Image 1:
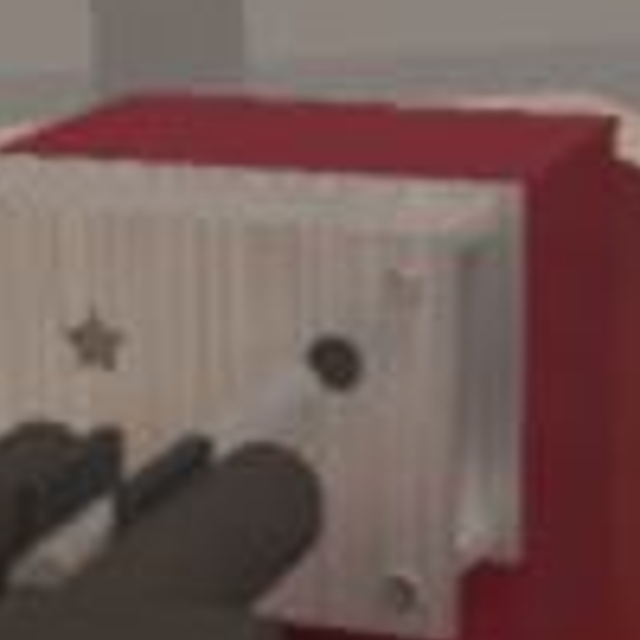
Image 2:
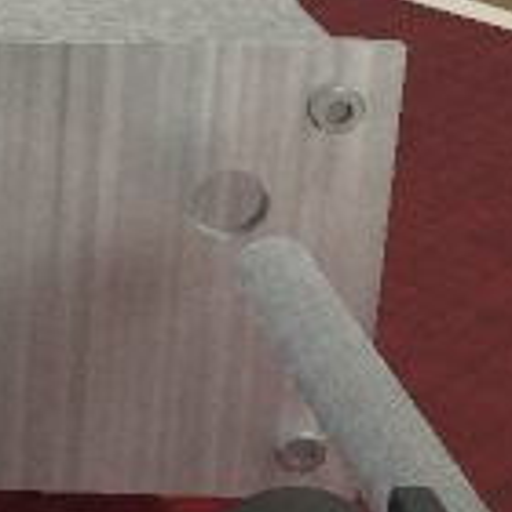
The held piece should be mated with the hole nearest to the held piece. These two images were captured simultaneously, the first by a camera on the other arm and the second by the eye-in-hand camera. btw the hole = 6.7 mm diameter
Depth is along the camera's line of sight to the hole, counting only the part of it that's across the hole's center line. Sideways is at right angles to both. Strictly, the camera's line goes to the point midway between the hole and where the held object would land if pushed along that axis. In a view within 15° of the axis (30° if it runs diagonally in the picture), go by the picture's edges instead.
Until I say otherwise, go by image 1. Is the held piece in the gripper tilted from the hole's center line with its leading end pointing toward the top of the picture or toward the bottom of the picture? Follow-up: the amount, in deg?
0°
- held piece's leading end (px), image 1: (295, 392)
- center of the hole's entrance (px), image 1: (332, 365)
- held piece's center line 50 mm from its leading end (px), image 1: (88, 552)
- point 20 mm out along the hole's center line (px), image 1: (264, 417)
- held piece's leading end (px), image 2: (272, 270)
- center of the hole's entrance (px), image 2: (229, 204)
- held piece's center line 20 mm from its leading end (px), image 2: (371, 423)
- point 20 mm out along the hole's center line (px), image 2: (312, 332)
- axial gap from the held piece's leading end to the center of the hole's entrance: 11 mm
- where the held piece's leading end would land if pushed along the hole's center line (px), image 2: (229, 203)
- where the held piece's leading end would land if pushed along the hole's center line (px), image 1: (332, 364)
